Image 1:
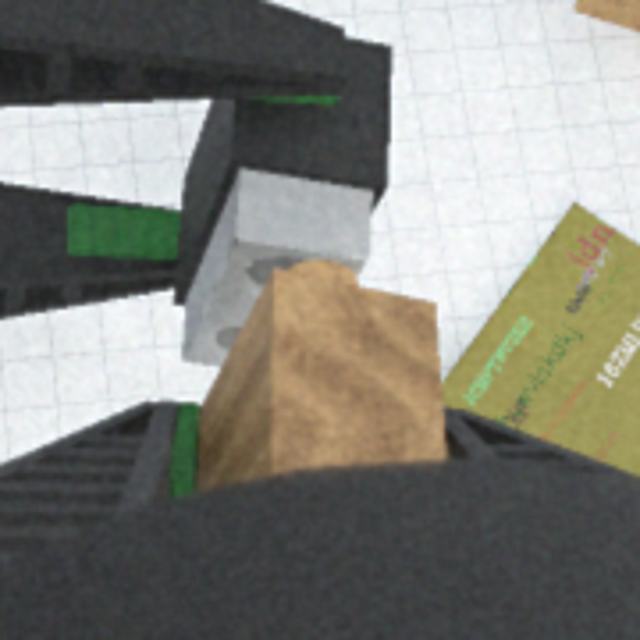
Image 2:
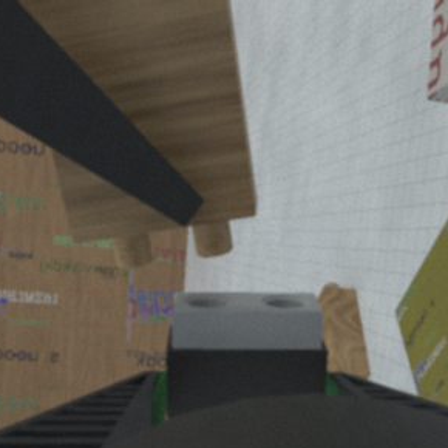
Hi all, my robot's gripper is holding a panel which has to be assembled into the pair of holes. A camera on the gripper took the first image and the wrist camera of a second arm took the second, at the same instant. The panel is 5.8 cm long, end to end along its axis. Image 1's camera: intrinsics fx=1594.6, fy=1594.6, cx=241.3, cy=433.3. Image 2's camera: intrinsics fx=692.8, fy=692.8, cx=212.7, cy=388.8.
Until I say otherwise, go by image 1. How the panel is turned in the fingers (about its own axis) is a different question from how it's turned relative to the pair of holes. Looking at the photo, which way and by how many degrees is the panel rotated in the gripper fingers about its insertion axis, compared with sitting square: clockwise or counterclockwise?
clockwise, 16°
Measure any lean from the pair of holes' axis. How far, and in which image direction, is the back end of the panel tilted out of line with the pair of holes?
2° to the right
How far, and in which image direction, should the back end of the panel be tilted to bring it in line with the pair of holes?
2° to the left
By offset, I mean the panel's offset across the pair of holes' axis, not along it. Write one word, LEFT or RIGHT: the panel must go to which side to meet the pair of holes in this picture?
LEFT
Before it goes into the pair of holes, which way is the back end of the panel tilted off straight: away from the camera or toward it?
The back end is tilted 9° toward the camera.
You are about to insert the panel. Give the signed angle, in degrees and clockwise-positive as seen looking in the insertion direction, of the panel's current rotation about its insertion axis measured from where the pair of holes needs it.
+4°
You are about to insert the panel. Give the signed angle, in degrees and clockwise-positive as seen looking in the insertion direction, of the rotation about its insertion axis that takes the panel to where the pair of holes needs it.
-4°
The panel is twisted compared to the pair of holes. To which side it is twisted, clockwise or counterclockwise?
Clockwise
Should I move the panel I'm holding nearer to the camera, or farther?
I should move it farther.
